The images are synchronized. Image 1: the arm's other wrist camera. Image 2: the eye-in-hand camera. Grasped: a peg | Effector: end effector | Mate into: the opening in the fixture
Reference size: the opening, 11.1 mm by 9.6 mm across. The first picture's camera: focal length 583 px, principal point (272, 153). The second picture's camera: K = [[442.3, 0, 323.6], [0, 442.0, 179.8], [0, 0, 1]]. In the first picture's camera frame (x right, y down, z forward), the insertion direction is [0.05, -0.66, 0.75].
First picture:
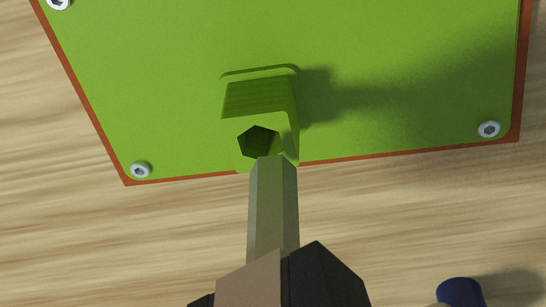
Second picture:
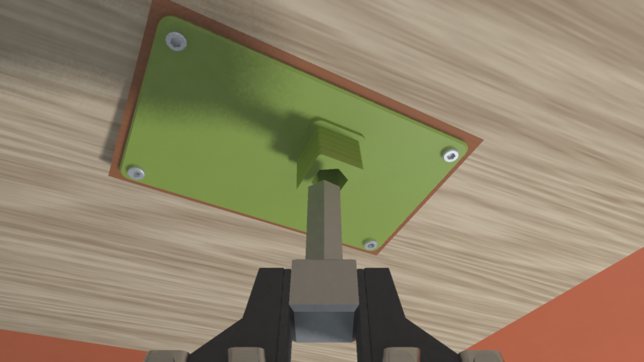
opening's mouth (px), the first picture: (260, 143)
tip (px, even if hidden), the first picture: (273, 169)
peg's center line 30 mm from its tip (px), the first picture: (273, 284)
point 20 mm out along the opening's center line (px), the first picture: (253, 209)
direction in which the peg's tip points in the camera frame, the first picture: [0.00, -0.66, 0.75]
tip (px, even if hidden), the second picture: (324, 192)
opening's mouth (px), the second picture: (329, 181)
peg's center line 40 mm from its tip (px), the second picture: (324, 317)
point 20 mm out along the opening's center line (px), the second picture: (333, 231)
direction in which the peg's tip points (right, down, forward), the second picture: [0.00, -0.66, 0.75]
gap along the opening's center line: 7.3 mm
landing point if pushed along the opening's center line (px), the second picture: (323, 174)
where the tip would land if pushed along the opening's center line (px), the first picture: (274, 146)
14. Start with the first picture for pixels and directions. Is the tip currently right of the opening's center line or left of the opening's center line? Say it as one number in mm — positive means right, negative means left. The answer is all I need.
3.3
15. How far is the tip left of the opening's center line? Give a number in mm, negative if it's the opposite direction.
-3.3
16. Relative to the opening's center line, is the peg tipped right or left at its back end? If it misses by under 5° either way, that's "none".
none
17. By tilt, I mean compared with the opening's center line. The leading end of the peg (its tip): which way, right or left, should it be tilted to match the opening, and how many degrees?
Right, 3°
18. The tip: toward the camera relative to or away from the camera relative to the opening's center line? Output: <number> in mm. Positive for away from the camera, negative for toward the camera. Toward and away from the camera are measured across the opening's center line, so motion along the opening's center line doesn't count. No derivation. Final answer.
0.6
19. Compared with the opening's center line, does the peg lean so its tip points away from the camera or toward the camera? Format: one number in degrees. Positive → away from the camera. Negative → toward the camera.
1
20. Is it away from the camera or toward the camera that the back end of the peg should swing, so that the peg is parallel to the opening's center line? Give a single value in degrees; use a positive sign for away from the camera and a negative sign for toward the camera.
1
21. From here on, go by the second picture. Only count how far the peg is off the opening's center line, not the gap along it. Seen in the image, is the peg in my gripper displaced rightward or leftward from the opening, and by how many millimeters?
Leftward, 1.9 mm
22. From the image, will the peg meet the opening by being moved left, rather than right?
No
